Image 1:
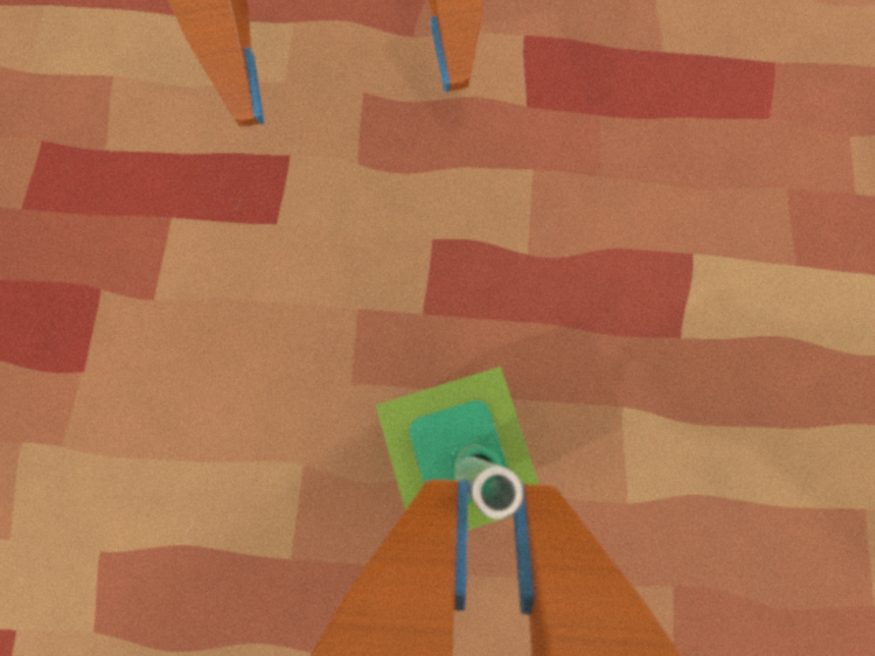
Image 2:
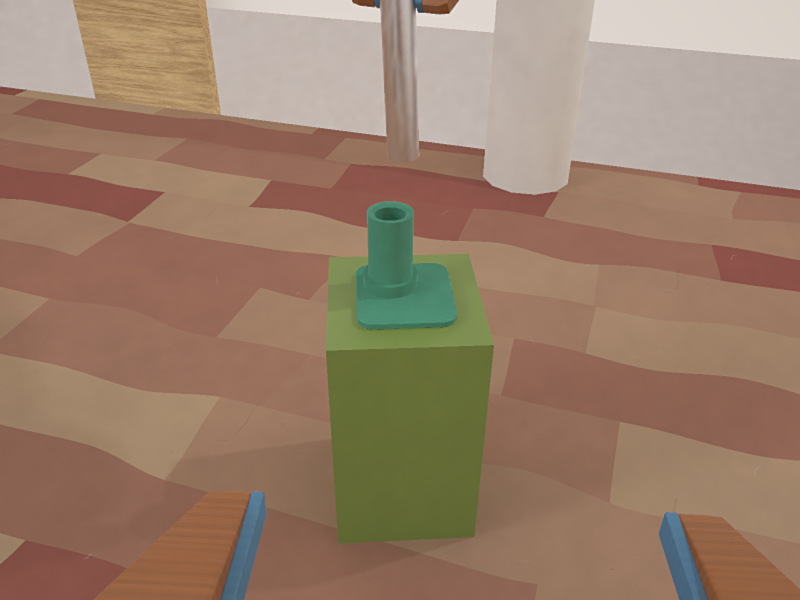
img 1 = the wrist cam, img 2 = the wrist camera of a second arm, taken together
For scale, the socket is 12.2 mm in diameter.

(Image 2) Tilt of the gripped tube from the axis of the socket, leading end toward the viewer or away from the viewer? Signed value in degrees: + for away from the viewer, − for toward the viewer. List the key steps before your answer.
If it were straight, the gripped tube would be seen about 67° from end-on
It's seen about 67° from end-on
Its rear end leans 67 - 67 = 0°
Answer: 0
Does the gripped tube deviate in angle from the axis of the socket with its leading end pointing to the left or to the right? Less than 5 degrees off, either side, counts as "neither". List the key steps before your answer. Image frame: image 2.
Leading end at (403, 155)
50 mm back along its center line: (398, 12)
If it were straight, that would be at (404, 11)
The difference has a component of 6.6 px to the left
At about 3.07 px/mm, that's 6.6 / 3.07 = 2.1 mm
Its rear end leans asin(2.1 / 50) = 2° that way, so its leading end points to the right
Answer: neither
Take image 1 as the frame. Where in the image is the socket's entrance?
(480, 469)
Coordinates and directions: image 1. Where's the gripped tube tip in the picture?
(470, 473)
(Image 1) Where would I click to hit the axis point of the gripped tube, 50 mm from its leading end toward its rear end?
(489, 486)
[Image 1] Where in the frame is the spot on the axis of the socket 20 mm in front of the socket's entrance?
(484, 473)
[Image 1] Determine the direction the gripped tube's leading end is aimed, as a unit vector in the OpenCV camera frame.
[-0.05, 0.19, 0.98]
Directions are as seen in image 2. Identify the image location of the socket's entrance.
(390, 211)
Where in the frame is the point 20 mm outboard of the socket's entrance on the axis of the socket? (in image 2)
(390, 163)
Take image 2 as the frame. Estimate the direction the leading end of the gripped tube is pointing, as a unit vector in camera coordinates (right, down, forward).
[0.04, 0.82, 0.57]
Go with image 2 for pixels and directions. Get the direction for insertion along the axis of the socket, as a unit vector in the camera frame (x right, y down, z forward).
[-0.01, 0.83, 0.56]
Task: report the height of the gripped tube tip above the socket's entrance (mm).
23.7 mm
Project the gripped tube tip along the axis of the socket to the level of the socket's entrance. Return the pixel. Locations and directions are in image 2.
(402, 213)
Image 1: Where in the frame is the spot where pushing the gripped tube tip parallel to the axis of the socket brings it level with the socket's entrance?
(467, 468)
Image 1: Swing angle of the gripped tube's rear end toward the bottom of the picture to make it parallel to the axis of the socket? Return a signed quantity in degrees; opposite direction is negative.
+1
